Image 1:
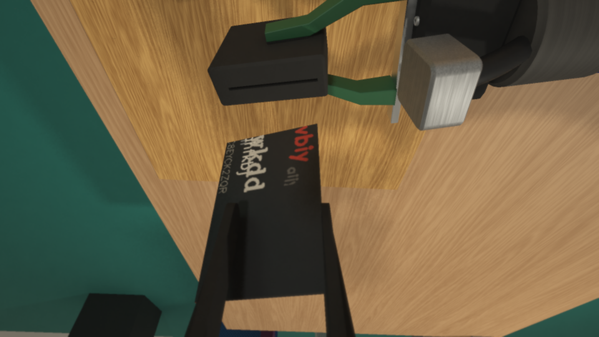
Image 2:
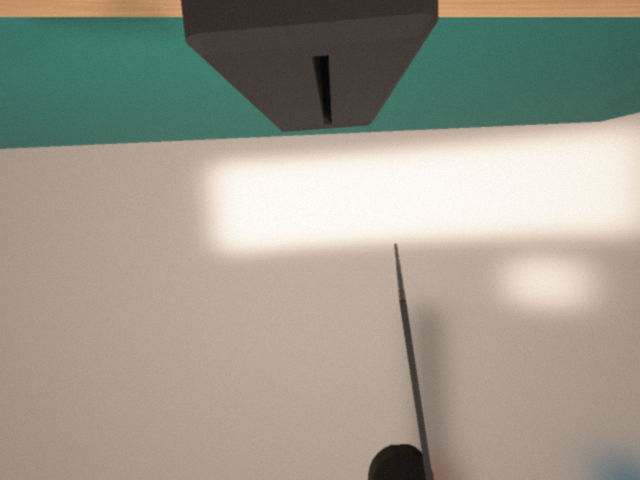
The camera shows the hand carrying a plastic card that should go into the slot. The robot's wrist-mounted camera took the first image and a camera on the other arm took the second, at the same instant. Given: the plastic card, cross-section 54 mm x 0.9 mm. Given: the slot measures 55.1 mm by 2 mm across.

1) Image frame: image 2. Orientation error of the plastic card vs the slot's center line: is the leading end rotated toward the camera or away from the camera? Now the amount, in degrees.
Away, 2°
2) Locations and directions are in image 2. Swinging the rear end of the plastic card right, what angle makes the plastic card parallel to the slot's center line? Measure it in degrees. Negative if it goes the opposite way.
-6
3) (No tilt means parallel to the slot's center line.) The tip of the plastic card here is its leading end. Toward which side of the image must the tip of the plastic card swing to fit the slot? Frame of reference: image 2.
Right
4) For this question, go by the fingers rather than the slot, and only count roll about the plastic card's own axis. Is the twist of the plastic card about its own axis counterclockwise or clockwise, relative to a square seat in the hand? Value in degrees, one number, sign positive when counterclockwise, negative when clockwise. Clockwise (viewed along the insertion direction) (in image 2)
17
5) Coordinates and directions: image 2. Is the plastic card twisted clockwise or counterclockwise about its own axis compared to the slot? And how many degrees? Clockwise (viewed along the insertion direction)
Counterclockwise, 8°
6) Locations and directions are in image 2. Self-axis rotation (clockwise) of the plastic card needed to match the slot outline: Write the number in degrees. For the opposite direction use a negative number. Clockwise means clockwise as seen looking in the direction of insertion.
8
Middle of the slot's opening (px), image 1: [272, 84]
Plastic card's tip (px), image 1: [270, 133]
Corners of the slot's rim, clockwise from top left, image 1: [228, 87], [316, 78], [317, 81], [229, 90]
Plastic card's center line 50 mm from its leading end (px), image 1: [263, 213]
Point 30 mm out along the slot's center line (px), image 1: [264, 115]
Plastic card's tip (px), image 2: [397, 261]
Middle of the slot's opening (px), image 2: [325, 103]
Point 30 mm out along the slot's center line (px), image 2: [335, 260]
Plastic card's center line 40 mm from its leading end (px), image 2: [426, 451]
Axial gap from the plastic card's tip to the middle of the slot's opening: 30.9 mm
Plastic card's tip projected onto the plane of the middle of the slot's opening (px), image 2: [391, 97]
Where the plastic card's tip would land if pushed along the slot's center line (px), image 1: [277, 101]
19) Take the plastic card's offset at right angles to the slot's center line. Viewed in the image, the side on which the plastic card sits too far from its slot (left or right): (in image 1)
Right
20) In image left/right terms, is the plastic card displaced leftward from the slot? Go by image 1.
No
